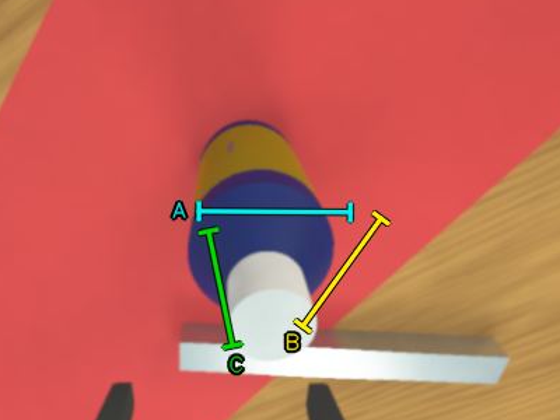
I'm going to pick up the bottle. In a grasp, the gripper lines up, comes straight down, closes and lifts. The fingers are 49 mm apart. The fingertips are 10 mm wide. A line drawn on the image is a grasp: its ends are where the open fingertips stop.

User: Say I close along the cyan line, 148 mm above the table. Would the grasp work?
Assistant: No
